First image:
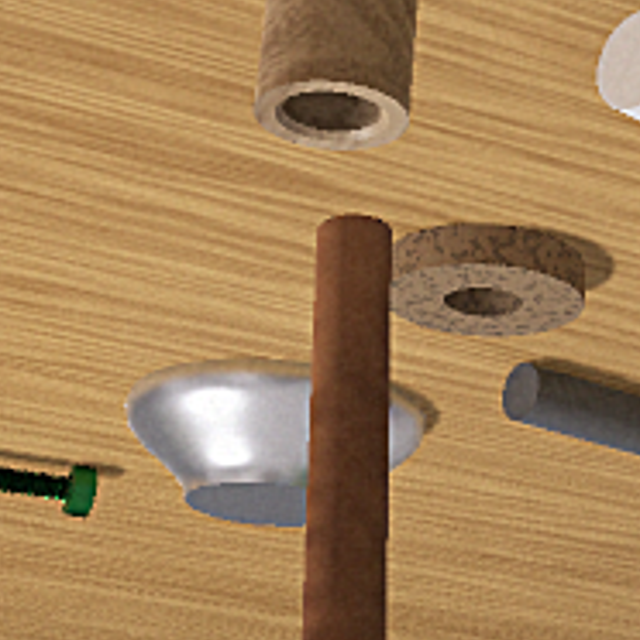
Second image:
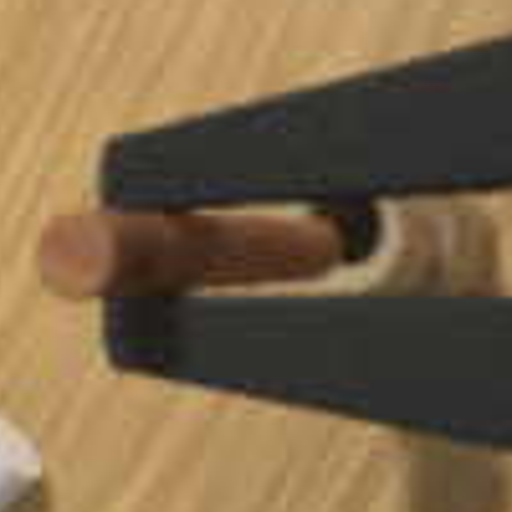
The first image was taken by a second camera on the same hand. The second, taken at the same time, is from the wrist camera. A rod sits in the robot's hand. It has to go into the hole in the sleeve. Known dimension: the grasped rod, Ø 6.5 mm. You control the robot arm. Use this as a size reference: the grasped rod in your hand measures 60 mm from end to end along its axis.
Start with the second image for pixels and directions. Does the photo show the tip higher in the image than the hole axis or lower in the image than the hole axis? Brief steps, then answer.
Tip at (312, 249), hole at (343, 227)
Gap along the axis ≈ 10.4 mm
Pushed straight in, it lands at (339, 253)
Its miss has a component of 26.4 px toward the bottom of the picture
Scale that way ≈ 9.23 px/mm
Offset = 26.4 / 9.23 = 2.9 mm
Answer: lower
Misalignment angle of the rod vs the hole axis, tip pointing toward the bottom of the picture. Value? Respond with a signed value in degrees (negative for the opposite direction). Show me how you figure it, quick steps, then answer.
Tip at (312, 249)
50 mm back along its center line: (127, 253)
If it were straight, that would be at (124, 217)
The difference has a component of 35.1 px toward the bottom of the picture
At about 13.01 px/mm, that's 35.1 / 13.01 = 2.7 mm
Its rear end leans asin(2.7 / 50) = 3° that way, so its tip points toward the top of the picture
Answer: -3
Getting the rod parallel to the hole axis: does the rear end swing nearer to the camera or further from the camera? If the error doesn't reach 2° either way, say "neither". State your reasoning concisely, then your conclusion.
If it were straight, the rod would be seen about 17° from end-on
It's seen about 17° from end-on
Its rear end leans 17 - 17 = 0°
Answer: neither
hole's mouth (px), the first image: (331, 116)
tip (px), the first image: (354, 227)
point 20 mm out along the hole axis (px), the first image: (311, 331)
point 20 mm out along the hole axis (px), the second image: (288, 215)
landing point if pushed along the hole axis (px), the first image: (363, 119)
